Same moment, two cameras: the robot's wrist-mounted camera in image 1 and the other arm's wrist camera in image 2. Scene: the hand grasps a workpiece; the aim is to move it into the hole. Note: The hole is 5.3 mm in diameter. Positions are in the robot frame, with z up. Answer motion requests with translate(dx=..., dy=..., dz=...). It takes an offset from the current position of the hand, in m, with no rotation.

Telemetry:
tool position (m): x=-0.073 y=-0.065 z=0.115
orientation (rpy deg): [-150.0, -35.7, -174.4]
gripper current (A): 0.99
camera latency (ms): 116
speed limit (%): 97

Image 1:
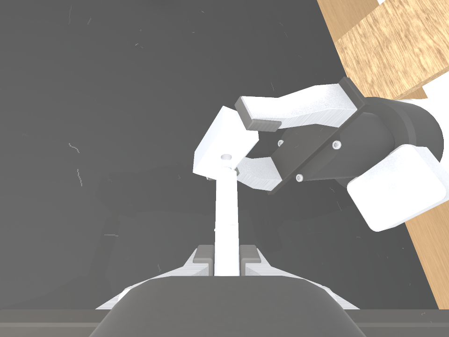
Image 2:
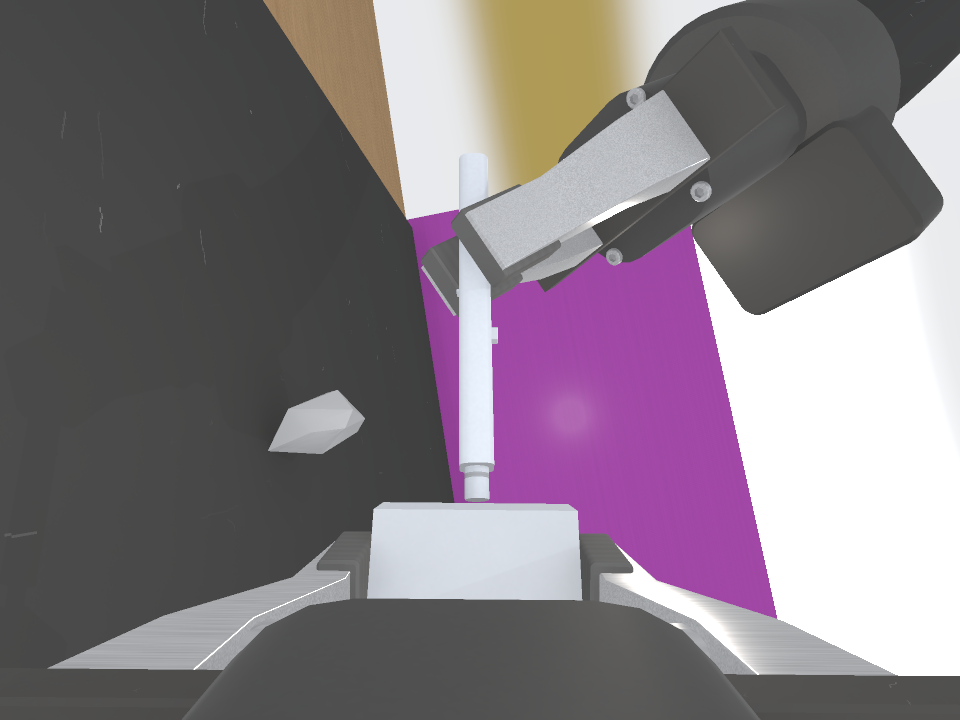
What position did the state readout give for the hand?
x=-0.073 y=-0.065 z=0.115
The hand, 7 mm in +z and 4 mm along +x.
translate(dx=0.004, dy=0.000, dz=0.007)
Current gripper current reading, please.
0.99 A
